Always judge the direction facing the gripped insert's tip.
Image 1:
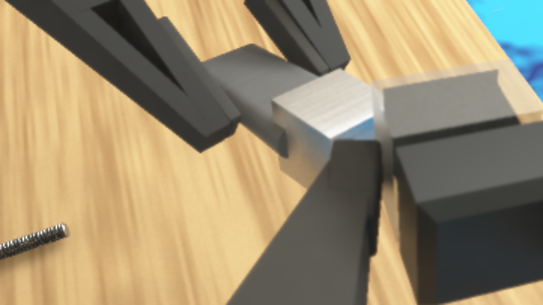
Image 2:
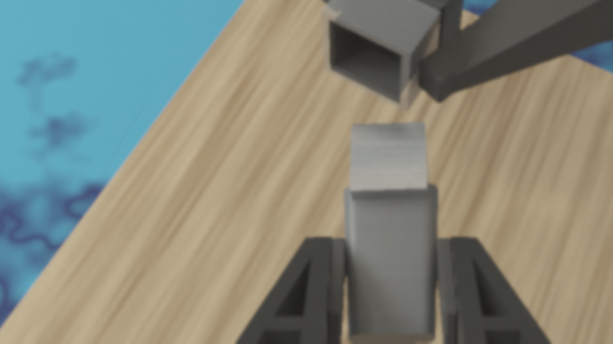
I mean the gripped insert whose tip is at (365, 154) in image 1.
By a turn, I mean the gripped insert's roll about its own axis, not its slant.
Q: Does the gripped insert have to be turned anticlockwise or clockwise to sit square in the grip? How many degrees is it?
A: 4 degrees anticlockwise
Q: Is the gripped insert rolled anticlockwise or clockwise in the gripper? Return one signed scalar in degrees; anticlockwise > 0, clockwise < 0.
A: -4
